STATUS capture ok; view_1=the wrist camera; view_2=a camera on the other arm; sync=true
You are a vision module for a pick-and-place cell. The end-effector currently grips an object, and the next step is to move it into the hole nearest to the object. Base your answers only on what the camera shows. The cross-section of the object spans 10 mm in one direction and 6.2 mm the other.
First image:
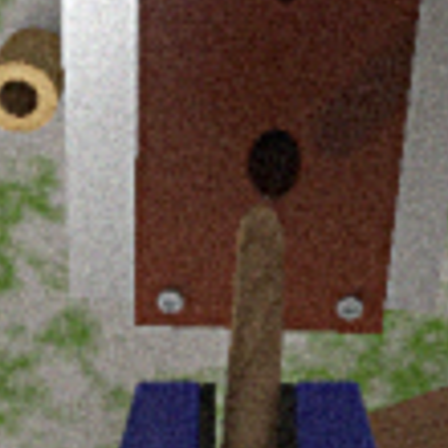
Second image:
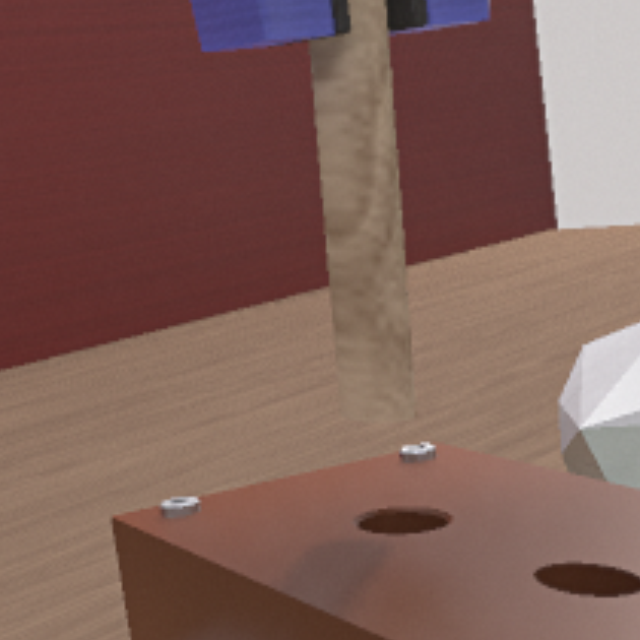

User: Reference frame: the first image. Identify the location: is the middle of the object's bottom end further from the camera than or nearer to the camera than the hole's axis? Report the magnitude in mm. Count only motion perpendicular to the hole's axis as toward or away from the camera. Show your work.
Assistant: The first image: tip at [260, 237], hole at [274, 165]
The second image: tip at [378, 414], hole at [402, 520]
Let g be the gap along the axis, d the offset away from the first image's camera, and s the offset to the right in the first image
s ≈ -2.4 mm
In the first image it looks 9.7 mm out along the axis: 0.51 g + 0.86 d + 0.01 s = 9.7
In the second image it looks 10.3 mm out along the axis: 0.97 g + 0.2 d - 0.12 s = 10.3
Solving: g = 9.1 mm, d = 5.9 mm
So: Further, 5.9 mm

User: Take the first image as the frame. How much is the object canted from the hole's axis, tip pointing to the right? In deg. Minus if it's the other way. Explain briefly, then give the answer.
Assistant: Tip at [260, 237]
30 mm back along its center line: [253, 391]
If it were straight, that would be at [263, 398]
The difference has a component of 10.1 px to the left
At about 9.14 px/mm, that's 10.1 / 9.14 = 1.1 mm
Its rear end leans asin(1.1 / 30) = 2° that way, so its tip points to the right
So: 2

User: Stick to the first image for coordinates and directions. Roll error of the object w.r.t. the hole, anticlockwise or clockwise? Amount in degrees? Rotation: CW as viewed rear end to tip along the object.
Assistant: Anticlockwise, 3°
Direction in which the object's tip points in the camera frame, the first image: [0.04, -0.33, 0.94]
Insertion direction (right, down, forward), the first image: [0.00, -0.36, 0.93]
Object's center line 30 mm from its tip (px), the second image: [352, 93]
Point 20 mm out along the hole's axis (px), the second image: [374, 307]
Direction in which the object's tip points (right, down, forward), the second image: [0.06, 0.98, 0.21]
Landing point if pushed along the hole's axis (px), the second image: [390, 506]
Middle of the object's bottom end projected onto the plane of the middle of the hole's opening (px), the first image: [259, 200]

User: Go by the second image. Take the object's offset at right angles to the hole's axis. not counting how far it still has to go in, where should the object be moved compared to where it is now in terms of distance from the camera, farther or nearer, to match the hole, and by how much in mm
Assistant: nearer, 6.2 mm

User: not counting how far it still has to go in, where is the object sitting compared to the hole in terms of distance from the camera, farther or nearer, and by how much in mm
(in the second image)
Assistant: farther, 6.2 mm

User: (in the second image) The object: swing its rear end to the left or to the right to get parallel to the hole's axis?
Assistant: Left

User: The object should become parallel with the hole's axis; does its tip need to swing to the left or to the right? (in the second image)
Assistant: Right

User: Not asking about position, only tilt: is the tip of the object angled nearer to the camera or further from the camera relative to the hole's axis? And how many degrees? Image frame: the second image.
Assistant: Further, 1°

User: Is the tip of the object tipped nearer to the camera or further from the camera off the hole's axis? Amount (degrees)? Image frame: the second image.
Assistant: Further, 1°
